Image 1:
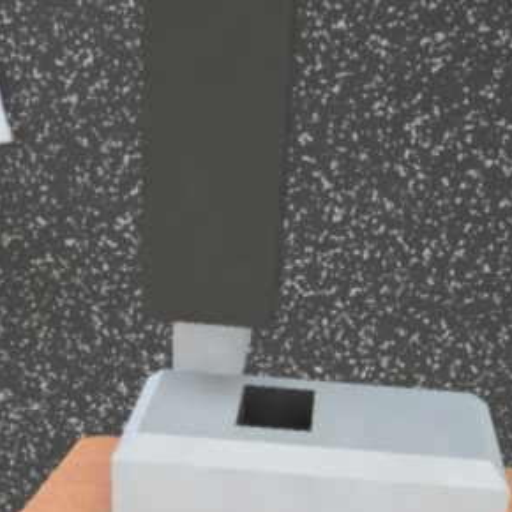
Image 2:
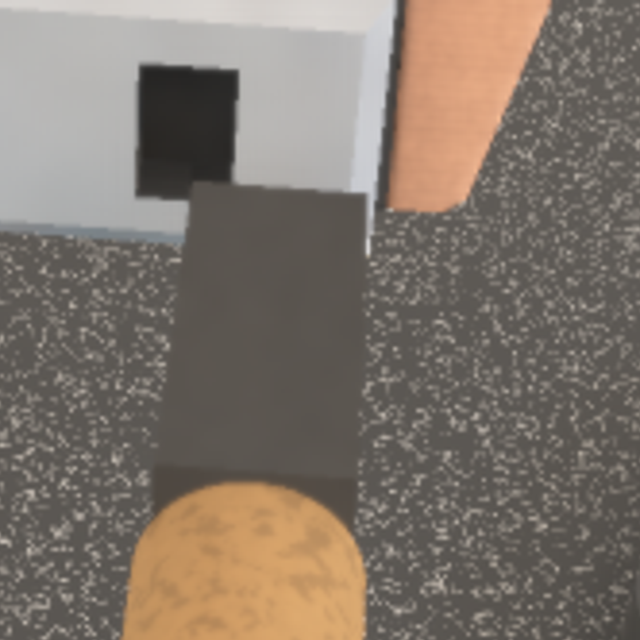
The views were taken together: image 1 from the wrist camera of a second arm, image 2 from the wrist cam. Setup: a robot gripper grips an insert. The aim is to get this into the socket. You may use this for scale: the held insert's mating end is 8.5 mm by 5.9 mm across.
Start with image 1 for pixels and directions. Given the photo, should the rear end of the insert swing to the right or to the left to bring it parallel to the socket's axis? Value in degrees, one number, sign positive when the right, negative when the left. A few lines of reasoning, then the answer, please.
Leading end at x=213, y=356
20 mm back along its center line: x=222, y=122
If it were straight, that would be at x=220, y=122
The difference has a component of 1.6 px to the right
At about 12.56 px/mm, that's 1.6 / 12.56 = 0.1 mm
Its rear end leans asin(0.1 / 20) = 0° that way
Final answer: 0

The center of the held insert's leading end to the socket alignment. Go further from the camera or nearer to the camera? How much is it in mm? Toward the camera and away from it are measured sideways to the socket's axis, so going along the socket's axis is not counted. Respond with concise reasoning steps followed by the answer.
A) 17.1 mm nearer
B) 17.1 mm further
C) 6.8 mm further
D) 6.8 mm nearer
Image 1: leading end at x=213, y=356, socket at x=276, y=407
Image 2: leading end at x=276, y=249, socket at x=186, y=135
Let g be the gap along the axis, d the offset away from image 1's camera, and s the offset to the right in image 1
s ≈ -5.6 mm
In image 1 it looks 4.1 mm out along the axis: 0.92 g + 0.4 d + 0.01 s = 4.1
In image 2 it looks 5.9 mm out along the axis: 0.44 g + 0.88 d + 0.14 s = 5.9
Solving: g = 1.6 mm, d = 6.8 mm
Final answer: D

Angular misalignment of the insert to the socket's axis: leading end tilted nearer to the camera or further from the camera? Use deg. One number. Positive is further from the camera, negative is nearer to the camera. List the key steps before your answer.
Leading end at x=213, y=356
20 mm back along its center line: x=222, y=122
If it were straight, that would be at x=220, y=122
The difference has a component of 0.0 px nearer to the camera
At about 2.19 px/mm, that's 0.0 / 2.19 = 0.0 mm
Its rear end leans asin(0.0 / 20) = 0° that way
Final answer: 0
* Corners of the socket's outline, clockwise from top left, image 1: x=244, y=384, x=315, y=390, x=311, y=431, x=234, y=425
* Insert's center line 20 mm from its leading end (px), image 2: x=261, y=422
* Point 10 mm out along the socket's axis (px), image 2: x=175, y=214
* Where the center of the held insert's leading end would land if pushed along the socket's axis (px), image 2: x=277, y=236
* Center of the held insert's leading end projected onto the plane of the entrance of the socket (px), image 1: x=212, y=373

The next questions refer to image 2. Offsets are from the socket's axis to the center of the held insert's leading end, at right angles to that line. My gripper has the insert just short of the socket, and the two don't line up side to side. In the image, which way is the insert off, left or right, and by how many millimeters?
Right, 6.4 mm
